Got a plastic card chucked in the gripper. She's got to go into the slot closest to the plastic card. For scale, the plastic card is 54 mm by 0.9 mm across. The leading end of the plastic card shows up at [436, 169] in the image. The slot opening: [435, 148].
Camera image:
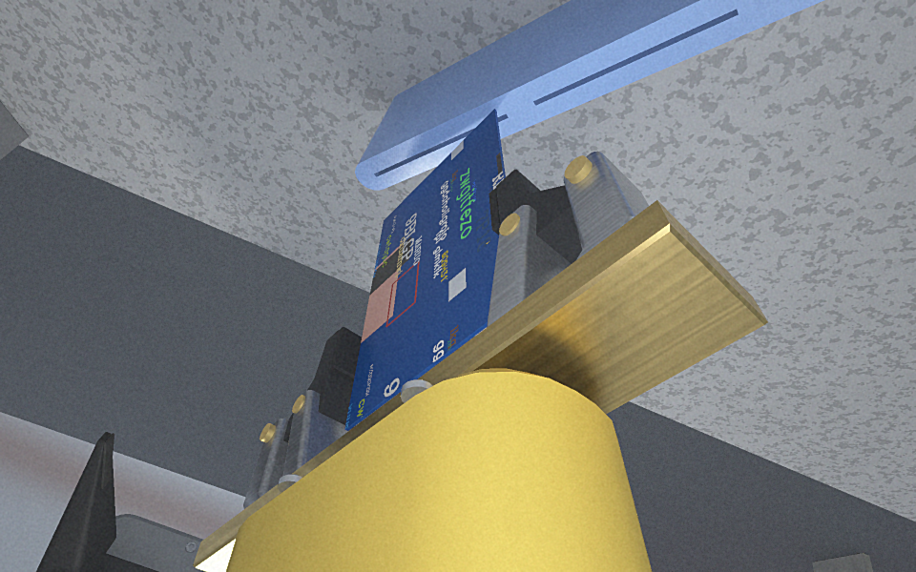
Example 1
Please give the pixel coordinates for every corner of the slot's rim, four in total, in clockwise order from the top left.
[375, 173], [503, 114], [506, 118], [378, 176]
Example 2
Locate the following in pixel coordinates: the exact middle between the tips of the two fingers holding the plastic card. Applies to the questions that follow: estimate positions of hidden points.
[424, 276]
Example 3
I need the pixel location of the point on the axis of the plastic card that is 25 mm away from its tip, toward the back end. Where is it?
[433, 210]
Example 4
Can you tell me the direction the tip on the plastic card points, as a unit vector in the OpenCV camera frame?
[0.00, -0.64, 0.76]
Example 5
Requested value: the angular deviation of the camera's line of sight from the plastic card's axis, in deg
28
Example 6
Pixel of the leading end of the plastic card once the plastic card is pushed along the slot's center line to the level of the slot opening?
[441, 155]
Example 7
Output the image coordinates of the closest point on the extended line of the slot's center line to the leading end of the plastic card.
[430, 161]
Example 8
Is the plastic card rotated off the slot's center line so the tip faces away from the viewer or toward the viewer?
Away
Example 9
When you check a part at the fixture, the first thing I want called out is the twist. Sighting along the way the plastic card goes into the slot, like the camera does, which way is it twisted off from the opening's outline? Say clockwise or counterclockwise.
counterclockwise
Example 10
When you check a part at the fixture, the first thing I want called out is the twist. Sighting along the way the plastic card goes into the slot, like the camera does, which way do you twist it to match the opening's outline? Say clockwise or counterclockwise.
clockwise
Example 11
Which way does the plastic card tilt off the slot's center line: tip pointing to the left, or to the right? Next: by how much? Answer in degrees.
8 degrees left
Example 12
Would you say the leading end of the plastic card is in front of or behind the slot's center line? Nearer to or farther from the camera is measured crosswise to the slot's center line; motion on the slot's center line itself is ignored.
Behind
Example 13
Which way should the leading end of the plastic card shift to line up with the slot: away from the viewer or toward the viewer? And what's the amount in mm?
1.8 mm toward
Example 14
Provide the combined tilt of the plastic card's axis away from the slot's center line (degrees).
16
